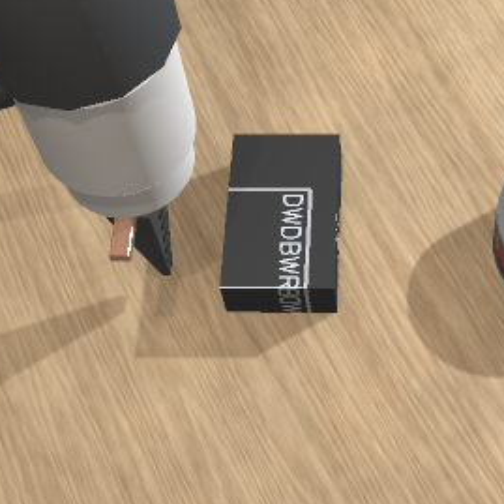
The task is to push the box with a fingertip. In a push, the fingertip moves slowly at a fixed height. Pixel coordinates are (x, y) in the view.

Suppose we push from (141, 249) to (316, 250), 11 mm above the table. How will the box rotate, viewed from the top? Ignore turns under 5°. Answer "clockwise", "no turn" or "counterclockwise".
counterclockwise

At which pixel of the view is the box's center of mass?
(284, 221)

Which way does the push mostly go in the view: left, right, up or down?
right
